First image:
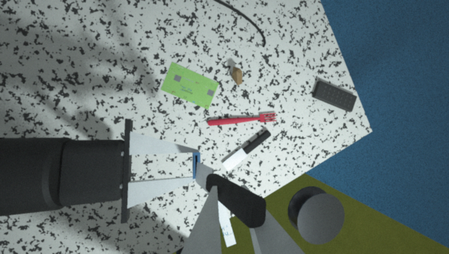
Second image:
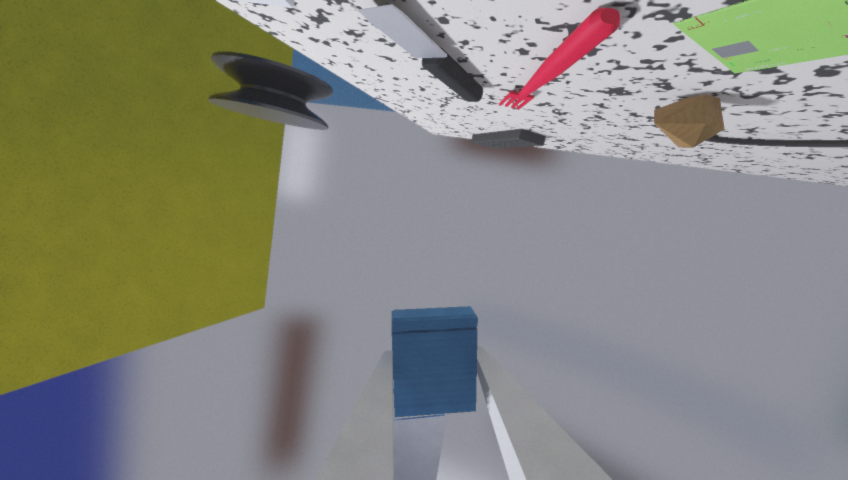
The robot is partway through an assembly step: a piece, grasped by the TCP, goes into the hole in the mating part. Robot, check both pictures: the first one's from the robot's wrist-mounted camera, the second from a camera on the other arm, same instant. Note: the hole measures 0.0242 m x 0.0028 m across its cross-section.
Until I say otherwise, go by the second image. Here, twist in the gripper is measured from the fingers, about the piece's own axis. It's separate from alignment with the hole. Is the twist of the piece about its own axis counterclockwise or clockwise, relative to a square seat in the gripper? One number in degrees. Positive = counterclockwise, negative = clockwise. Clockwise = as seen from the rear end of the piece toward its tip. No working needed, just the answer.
-5.9
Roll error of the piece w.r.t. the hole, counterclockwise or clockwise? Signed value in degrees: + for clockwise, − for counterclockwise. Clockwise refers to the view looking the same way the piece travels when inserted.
5.5
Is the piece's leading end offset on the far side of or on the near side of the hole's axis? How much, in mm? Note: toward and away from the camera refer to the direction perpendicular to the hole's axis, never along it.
Near side, 0.7 mm
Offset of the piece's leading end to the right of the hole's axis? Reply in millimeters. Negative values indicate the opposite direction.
-6.4
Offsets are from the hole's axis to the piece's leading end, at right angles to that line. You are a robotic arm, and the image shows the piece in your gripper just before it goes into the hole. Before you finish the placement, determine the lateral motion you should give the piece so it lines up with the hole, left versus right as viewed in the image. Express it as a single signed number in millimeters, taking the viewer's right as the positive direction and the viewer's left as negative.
+6.4 mm
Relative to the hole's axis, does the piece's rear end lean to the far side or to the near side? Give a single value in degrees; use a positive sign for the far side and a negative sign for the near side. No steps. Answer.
13.2
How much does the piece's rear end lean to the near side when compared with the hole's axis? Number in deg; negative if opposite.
-13.2
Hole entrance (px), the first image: (196, 165)
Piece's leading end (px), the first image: (196, 171)
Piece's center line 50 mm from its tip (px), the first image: (210, 181)
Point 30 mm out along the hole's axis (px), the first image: (196, 167)
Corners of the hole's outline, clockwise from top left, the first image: (195, 155), (197, 155), (197, 175), (195, 176)
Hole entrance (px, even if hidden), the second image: (434, 405)
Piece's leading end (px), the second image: (418, 417)
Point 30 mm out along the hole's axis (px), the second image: (434, 471)
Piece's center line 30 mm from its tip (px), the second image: (412, 466)
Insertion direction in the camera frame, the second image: [-0.01, -0.98, -0.19]
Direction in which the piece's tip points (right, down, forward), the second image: [0.09, -0.91, -0.41]
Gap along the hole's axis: 4.5 mm
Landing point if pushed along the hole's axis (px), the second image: (417, 407)
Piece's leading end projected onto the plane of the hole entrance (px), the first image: (196, 171)
